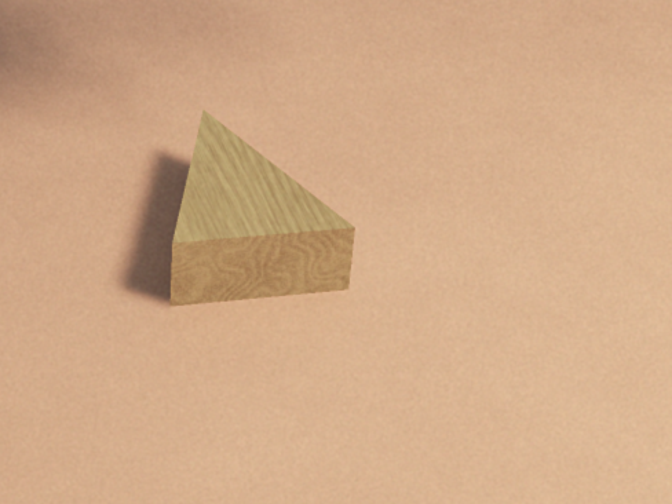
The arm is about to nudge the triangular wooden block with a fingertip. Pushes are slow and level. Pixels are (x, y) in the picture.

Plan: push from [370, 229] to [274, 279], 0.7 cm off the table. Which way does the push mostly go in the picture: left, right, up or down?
left

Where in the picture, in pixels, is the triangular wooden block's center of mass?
[240, 219]

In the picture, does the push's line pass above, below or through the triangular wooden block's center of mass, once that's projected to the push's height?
Below it

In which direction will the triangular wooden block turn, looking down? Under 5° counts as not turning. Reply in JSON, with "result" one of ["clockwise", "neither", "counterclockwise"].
{"result": "clockwise"}
